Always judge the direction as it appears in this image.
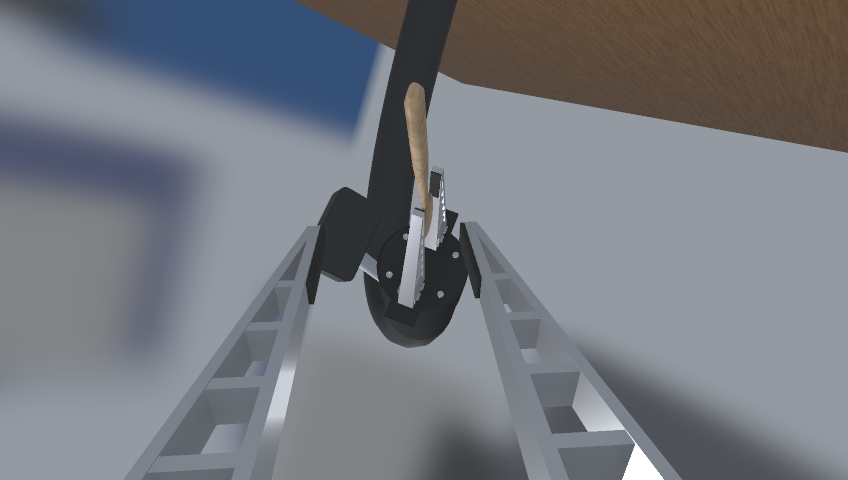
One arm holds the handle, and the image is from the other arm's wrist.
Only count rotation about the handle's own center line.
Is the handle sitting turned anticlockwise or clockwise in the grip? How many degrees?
anticlockwise, 8°
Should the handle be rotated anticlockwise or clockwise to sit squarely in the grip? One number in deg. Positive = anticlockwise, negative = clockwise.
-8
